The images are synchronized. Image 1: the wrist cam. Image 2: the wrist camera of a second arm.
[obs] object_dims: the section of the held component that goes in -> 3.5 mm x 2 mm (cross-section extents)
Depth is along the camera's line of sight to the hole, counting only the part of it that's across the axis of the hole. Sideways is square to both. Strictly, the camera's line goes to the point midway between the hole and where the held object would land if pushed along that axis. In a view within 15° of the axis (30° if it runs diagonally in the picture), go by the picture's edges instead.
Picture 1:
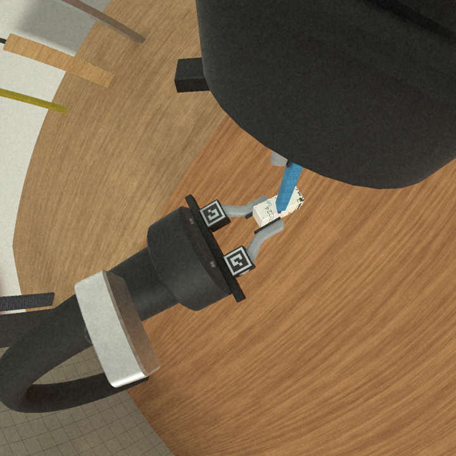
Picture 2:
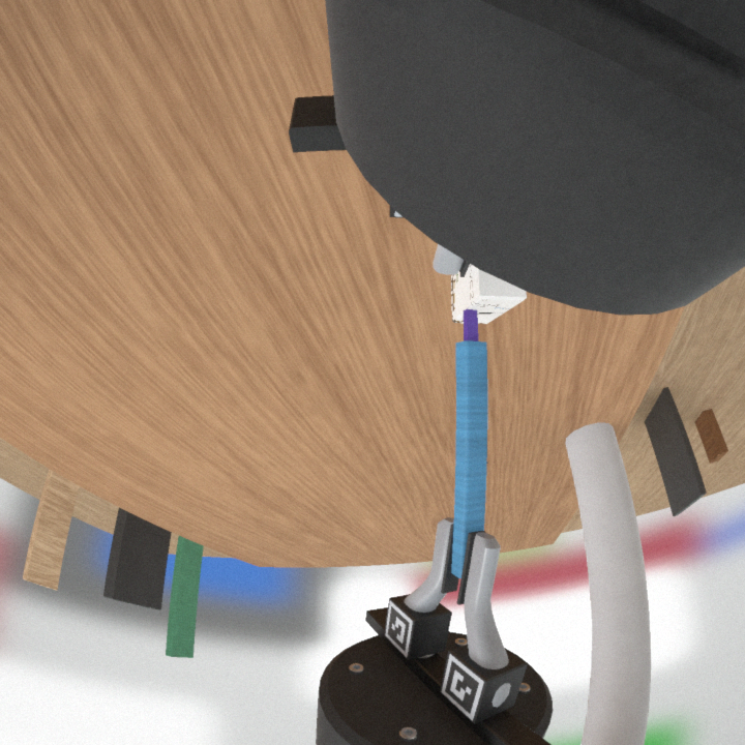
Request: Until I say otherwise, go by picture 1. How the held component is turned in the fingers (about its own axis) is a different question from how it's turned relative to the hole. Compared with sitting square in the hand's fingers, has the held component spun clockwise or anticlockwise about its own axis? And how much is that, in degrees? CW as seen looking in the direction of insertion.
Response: Hard to tell from this view: probably between 22° clockwise and 21° anticlockwise. I'd look again from closer, or from another side.
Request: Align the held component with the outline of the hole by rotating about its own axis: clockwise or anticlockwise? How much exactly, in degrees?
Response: Hard to tell from this view: probably between 9° anticlockwise and 52° anticlockwise. I'd look again from closer, or from another side.
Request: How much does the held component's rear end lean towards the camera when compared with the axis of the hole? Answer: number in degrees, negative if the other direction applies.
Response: 0
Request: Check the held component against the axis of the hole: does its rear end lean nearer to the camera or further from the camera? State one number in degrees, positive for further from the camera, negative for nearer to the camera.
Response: 0
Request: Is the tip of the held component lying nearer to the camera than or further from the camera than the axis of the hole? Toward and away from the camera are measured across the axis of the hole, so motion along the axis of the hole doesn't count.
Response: Nearer
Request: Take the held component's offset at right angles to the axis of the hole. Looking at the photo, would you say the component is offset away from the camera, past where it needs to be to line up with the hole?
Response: No
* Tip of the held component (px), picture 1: (278, 211)
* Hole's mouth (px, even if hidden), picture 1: (280, 202)
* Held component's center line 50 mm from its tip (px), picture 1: (291, 173)
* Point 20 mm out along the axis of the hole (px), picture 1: (284, 189)
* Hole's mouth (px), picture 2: (485, 313)
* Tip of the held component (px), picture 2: (470, 310)
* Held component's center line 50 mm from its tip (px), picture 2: (470, 490)
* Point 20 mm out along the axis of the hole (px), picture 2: (486, 382)
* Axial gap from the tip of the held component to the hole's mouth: 0.2 mm
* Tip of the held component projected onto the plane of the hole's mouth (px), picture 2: (470, 309)
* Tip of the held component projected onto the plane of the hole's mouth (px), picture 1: (278, 211)
